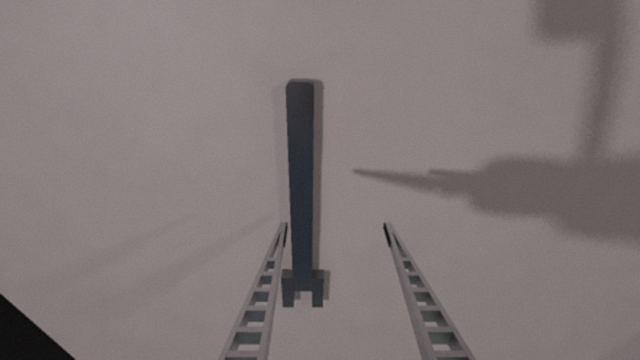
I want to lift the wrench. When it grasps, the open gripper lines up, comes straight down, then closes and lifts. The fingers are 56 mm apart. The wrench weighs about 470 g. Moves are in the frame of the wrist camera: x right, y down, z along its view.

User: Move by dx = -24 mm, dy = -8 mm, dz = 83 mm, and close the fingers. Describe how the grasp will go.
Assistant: It's held firmly, and lifts cleanly.

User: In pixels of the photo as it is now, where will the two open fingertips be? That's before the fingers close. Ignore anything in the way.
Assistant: (270, 201) and (334, 201)

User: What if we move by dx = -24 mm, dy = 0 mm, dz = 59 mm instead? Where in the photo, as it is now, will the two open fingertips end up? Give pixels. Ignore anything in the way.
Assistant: (266, 213) and (337, 213)

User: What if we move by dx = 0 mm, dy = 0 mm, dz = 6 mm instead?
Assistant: (288, 223) and (381, 223)
